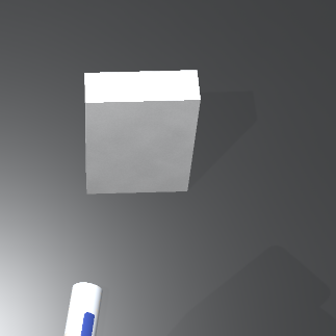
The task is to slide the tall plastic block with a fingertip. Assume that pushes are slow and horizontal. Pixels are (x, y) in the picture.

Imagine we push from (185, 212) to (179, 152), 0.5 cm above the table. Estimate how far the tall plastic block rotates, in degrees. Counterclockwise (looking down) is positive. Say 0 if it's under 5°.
36
